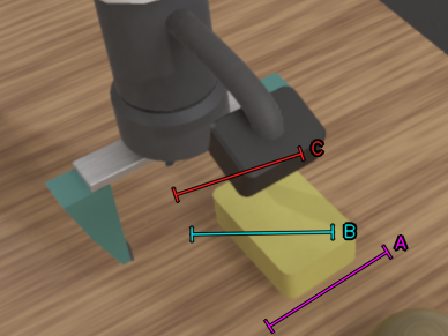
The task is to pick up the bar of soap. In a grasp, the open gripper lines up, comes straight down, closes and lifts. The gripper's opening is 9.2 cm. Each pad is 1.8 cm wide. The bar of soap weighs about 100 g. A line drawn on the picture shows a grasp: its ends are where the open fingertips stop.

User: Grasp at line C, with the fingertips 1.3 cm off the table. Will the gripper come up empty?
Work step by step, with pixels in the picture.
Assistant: Open fingertips: (175, 194) and (301, 153)
Way in: clear.
The fingers overlap it by 1.3 cm from their tips.
They only catch its edge, so the first finger pushes it aside.
Answer: Yes.
